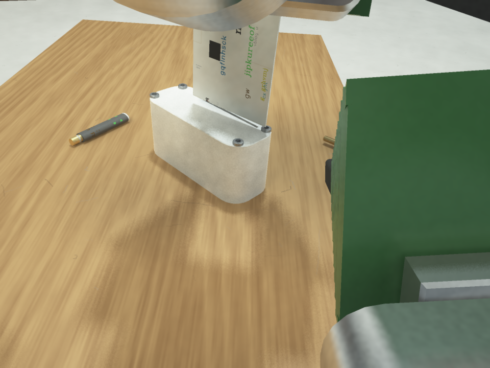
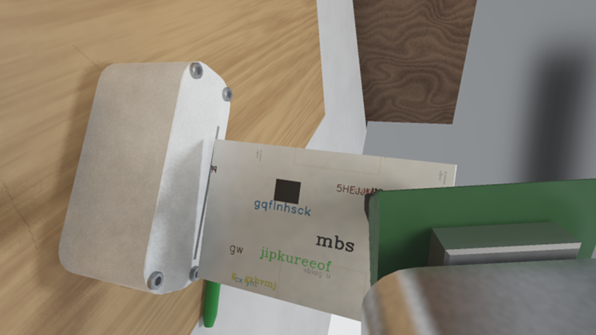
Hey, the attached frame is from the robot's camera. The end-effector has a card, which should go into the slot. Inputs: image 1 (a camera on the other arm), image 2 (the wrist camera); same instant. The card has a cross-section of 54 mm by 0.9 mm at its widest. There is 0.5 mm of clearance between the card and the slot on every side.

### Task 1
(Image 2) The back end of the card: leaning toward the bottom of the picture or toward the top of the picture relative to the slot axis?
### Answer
down

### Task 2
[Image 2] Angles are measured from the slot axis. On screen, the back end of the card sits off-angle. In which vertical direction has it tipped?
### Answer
Down

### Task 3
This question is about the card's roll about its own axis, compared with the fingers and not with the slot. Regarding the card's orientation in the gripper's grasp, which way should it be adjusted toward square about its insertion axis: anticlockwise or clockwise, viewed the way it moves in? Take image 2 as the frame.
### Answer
Anticlockwise

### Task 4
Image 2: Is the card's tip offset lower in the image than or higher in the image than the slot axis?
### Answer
lower

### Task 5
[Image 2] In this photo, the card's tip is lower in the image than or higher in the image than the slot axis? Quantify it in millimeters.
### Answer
lower, 6.7 mm

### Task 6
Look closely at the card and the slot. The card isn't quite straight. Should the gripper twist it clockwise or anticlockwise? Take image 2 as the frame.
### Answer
clockwise

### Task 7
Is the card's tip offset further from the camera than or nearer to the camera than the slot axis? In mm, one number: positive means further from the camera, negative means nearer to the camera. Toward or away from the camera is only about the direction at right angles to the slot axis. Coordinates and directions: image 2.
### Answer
-4.4

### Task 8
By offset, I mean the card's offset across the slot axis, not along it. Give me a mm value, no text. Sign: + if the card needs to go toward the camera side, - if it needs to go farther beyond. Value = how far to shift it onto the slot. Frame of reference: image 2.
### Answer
-4.4
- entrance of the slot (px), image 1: (224, 110)
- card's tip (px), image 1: (227, 110)
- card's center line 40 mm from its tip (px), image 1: (232, 42)
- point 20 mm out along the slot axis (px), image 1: (225, 78)
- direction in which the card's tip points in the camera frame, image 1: [-0.09, 0.78, 0.62]
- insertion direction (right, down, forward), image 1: [-0.06, 0.80, 0.60]
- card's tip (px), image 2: (206, 207)
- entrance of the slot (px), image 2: (206, 190)
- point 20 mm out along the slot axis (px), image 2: (250, 196)
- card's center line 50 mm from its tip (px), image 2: (330, 231)
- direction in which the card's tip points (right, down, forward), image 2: [-0.93, -0.12, 0.34]
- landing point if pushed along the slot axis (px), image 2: (197, 206)
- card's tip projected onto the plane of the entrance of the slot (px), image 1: (227, 116)

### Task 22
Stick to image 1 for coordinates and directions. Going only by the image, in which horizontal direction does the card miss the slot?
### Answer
Rightward

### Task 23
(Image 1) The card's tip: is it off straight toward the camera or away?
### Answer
Away, by 1.7°.

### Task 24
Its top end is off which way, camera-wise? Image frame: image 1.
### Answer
Toward the camera.
